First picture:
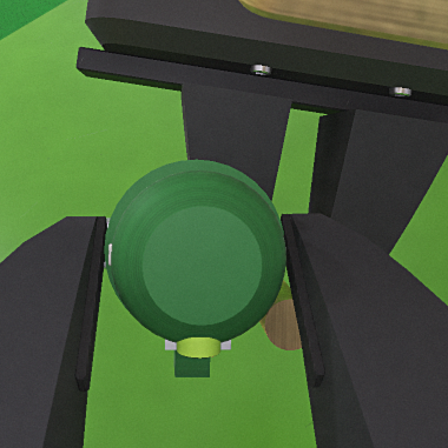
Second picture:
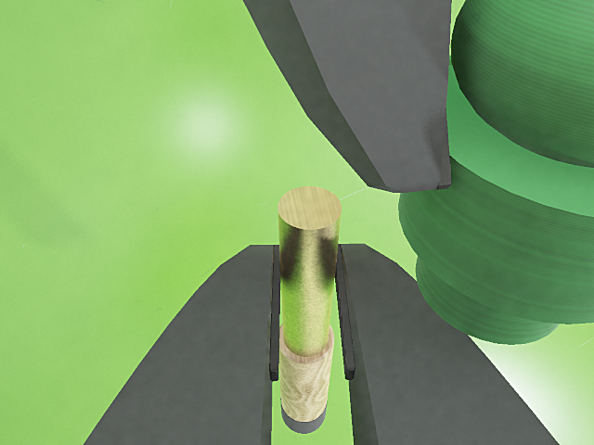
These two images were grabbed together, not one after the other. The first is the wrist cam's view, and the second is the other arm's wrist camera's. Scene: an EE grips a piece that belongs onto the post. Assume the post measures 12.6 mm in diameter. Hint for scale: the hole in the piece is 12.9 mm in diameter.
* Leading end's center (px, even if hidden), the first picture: (187, 230)
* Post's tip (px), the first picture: (290, 324)
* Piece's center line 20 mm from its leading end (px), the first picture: (192, 242)
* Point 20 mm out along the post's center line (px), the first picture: (312, 354)
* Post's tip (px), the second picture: (309, 206)
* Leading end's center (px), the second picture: (487, 280)
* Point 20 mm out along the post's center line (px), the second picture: (312, 117)
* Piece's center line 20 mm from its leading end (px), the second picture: (533, 189)
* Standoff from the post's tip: 0.8 mm
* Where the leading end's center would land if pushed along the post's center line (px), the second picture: (485, 283)
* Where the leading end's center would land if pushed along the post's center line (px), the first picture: (186, 230)

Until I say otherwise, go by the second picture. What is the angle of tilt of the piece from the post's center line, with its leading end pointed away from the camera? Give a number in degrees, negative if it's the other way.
1

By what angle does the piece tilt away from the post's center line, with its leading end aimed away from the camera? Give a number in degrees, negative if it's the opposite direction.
1

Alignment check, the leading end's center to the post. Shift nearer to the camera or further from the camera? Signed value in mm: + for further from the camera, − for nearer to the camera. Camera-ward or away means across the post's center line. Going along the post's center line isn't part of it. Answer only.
8.9

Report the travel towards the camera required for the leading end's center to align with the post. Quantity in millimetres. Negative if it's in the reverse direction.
-8.9

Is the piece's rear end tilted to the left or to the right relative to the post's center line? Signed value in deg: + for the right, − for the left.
-1

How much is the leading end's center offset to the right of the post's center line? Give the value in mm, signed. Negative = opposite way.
33.2

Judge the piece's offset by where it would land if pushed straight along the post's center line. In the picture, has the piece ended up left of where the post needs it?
No
